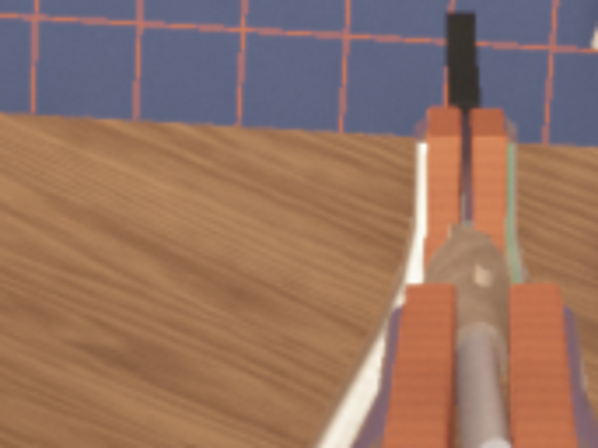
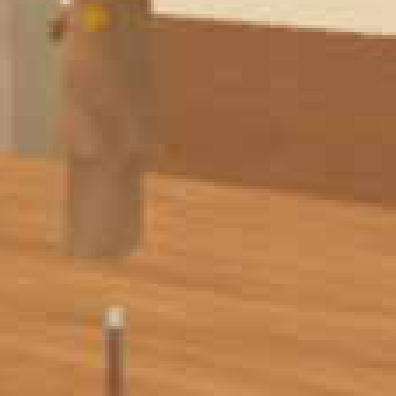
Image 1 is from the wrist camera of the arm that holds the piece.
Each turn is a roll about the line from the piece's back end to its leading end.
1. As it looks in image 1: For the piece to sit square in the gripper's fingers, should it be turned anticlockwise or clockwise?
anticlockwise
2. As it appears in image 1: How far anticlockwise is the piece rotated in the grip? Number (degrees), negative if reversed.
-17.0
